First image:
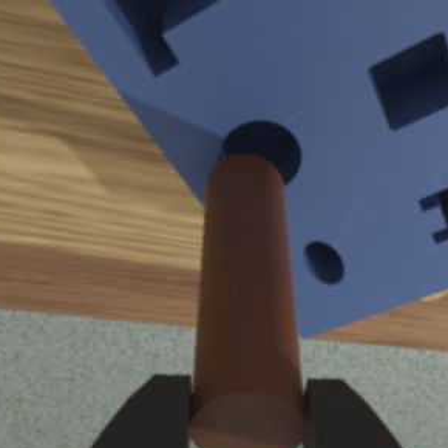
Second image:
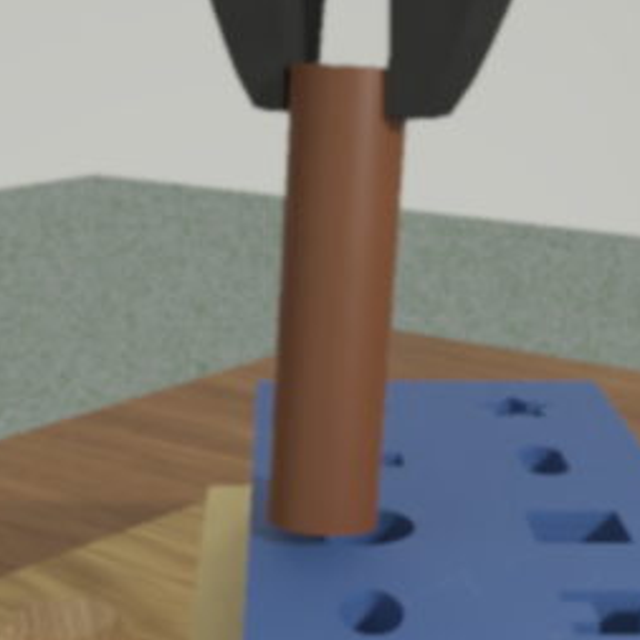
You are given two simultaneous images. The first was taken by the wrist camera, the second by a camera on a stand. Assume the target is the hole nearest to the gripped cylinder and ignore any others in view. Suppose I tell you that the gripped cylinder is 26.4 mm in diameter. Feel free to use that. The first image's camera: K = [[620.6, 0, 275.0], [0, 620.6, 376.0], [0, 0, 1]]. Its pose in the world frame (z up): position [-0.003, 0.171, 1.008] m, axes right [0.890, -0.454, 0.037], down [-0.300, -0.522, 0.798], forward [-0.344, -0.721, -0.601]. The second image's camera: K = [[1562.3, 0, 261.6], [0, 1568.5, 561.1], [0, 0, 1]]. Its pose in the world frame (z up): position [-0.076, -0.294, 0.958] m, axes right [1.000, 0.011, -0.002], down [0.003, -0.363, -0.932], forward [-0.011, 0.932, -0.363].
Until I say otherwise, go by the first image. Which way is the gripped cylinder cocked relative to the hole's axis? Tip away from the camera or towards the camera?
away

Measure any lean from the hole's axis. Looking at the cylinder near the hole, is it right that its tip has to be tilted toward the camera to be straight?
Yes

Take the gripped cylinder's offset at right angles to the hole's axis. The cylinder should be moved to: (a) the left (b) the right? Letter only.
b

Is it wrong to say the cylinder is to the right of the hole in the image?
Yes

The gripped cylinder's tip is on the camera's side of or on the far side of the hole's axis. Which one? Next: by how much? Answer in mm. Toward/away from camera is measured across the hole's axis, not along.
far side, 9.9 mm
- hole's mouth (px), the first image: (260, 158)
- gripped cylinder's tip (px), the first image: (245, 190)
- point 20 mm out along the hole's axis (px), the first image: (261, 196)
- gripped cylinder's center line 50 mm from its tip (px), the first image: (246, 283)
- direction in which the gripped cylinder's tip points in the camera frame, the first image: [-0.04, -0.73, 0.68]
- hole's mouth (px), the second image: (359, 525)
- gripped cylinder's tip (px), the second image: (321, 521)
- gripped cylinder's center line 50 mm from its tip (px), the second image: (335, 310)
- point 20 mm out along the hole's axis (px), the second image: (361, 446)
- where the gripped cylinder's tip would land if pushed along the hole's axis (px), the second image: (321, 534)
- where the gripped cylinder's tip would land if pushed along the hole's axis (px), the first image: (245, 184)
